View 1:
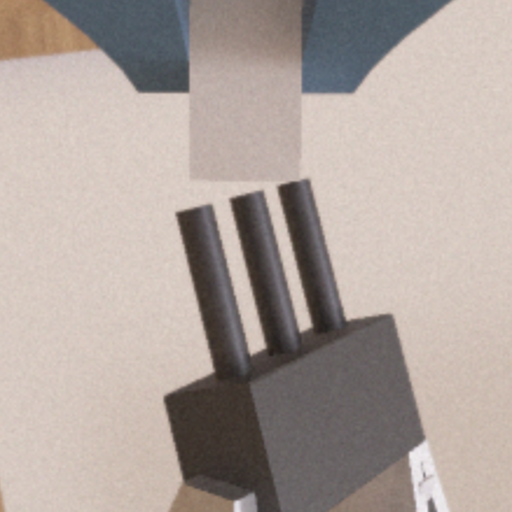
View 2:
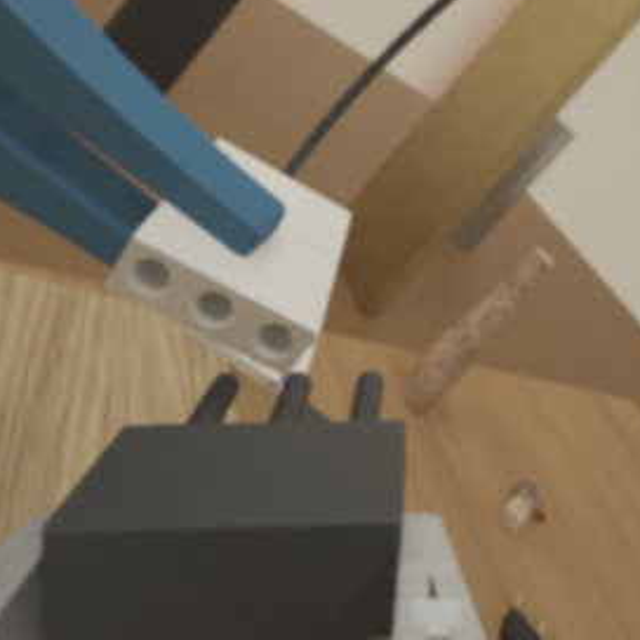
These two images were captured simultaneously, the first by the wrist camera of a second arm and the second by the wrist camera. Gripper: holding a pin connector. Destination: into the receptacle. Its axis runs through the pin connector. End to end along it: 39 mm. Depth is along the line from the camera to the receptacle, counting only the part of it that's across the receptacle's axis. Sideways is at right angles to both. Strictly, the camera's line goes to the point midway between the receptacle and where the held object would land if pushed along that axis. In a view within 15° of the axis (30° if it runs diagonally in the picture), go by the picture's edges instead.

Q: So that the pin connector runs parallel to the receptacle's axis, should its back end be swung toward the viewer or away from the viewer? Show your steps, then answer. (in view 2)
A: Leading end at [298, 385]
30 mm back along its center line: [248, 519]
If it were straight, that would be at [242, 579]
The difference has a component of 48.8 px toward the viewer
At about 6.05 px/mm, that's 48.8 / 6.05 = 8.1 mm
Its back end leans asin(8.1 / 30) = 16° that way, so its leading end points away from the viewer
Answer: away

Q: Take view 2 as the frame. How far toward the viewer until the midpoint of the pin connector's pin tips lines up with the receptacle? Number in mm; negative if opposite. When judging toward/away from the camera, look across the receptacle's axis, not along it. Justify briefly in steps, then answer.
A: View 2: leading end at [298, 385], receptacle at [212, 310]
View 1: leading end at [246, 193], receptacle at [245, 161]
Let g be the gap along the axis, d the offset away from view 2's camera, and s the offset to the right in view 2
s ≈ 18.1 mm
In view 2 it looks 5.2 mm out along the axis: 0.67 g + 0.73 d - 0.08 s = 5.2
In view 1 it looks 4.2 mm out along the axis: 0.99 g - 0.02 d - 0.11 s = 4.2
Solving: g = 6.3 mm, d = 3.3 mm
Answer: 3.3

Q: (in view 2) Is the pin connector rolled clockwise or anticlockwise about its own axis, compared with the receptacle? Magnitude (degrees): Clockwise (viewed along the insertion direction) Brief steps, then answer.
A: Across its leading end, its midline runs from [212, 386] to [382, 383]
Matched to the receptacle, that would run from [226, 340] to [368, 428]
So it's rolled about 33° anticlockwise
Answer: 33 degrees anticlockwise

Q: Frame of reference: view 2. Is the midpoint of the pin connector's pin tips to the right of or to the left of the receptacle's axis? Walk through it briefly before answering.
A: Leading end at [298, 385], receptacle at [212, 310]
Gap along the axis ≈ 6.3 mm
Pushed straight in, it lands at [306, 357]
Its miss has a component of 104.2 px to the right
Scale that way ≈ 5.74 px/mm
Offset = 104.2 / 5.74 = 18.2 mm
Answer: right

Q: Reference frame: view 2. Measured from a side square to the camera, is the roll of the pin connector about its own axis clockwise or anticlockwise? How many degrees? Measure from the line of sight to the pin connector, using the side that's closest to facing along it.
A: 20 degrees anticlockwise
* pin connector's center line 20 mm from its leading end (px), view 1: [283, 343]
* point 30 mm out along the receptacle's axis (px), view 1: [243, 415]
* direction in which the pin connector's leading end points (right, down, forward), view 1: [-0.24, -0.97, 0.10]
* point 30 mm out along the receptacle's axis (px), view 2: [127, 469]
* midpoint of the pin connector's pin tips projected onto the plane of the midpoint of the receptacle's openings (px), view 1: [246, 145]

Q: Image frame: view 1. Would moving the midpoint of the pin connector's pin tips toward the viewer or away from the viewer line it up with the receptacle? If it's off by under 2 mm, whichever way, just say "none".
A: toward
